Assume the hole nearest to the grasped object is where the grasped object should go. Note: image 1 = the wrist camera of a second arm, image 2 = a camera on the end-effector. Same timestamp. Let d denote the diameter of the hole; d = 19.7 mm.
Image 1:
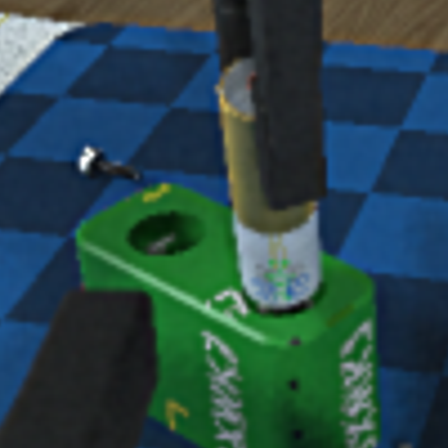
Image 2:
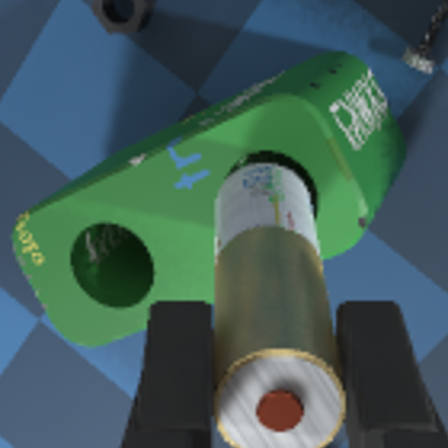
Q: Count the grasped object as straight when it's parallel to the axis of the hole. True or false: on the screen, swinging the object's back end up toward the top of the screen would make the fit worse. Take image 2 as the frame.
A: False

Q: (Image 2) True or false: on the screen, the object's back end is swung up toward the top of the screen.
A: False

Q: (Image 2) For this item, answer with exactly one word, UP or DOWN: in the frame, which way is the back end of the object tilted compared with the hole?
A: DOWN

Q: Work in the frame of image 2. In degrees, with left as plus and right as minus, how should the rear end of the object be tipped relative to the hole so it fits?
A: +19°
